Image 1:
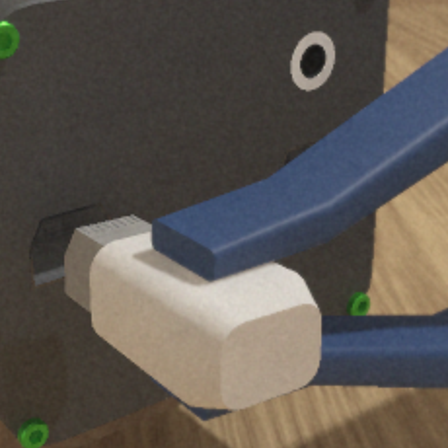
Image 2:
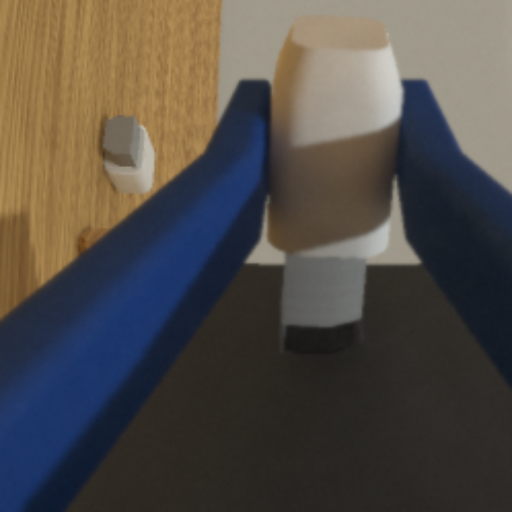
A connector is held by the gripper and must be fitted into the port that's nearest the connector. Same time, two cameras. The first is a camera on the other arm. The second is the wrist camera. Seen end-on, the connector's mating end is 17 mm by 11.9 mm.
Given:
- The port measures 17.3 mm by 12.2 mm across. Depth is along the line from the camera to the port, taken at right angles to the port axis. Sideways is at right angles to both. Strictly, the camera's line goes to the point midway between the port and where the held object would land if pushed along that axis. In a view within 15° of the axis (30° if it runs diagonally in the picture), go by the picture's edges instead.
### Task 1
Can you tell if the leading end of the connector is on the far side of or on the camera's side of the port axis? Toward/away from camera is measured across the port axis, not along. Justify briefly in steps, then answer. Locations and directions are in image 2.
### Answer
Image 2: tip at [322, 297], port at [321, 318]
Image 1: tip at [104, 252], port at [73, 243]
Let g be the gap along the axis, d the offset away from image 2's camera, and s the offset to the right in image 2
s ≈ 0.1 mm
In image 2 it looks 3.6 mm out along the axis: 0.79 g + 0.61 d = 3.6
In image 1 it looks 5.6 mm out along the axis: 0.62 g - 0.59 d - 0.52 s = 5.6
Solving: g = 6.6 mm, d = -2.6 mm
Final answer: Camera's side
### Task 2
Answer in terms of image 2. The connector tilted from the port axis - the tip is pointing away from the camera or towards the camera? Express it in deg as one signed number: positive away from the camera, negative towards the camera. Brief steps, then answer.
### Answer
Tip at [322, 297]
30 mm back along its center line: [333, 124]
If it were straight, that would be at [326, 127]
The difference has a component of 2.8 px away from the camera
At about 2.8 px/mm, that's 2.8 / 2.8 = 1.0 mm
Its back end leans asin(1.0 / 30) = 2° that way, so its tip points towards the camera
Final answer: -2
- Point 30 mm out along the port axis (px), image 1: [173, 309]
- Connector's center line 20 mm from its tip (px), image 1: [169, 292]
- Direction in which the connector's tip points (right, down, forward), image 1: [-0.43, -0.23, 0.87]
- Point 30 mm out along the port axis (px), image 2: [325, 159]
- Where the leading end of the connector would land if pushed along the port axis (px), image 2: [321, 328]
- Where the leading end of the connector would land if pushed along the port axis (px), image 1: [85, 240]
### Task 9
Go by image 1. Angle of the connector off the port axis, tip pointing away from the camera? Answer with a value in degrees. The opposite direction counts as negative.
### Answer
3
